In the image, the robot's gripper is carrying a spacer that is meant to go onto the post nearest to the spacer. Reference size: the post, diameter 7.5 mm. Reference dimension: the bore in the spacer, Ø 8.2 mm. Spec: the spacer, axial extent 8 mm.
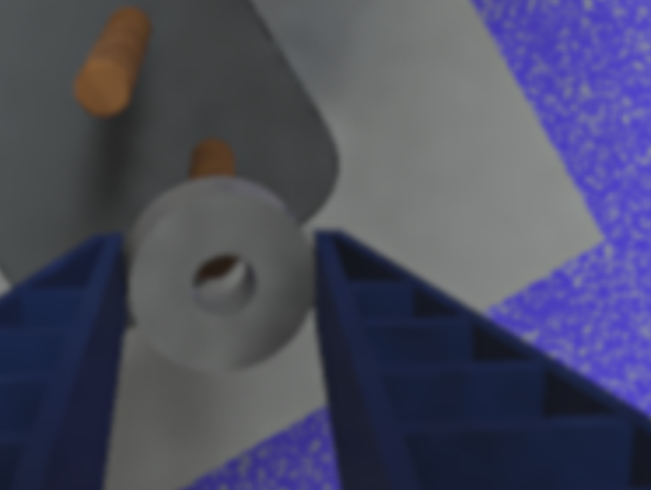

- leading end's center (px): (214, 264)
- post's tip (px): (210, 255)
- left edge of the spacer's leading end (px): (123, 268)
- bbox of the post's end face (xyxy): [186, 232, 234, 278]
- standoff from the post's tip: 5.6 mm
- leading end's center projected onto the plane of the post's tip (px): (214, 251)

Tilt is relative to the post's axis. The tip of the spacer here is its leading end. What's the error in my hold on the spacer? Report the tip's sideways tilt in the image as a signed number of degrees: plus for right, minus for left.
-9.4°

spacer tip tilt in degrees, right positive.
-9.4

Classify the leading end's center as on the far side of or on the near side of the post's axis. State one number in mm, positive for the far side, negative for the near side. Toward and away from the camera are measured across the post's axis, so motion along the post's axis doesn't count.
-0.5

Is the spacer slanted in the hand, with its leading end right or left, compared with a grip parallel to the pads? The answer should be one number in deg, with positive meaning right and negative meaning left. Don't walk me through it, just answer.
-9.5
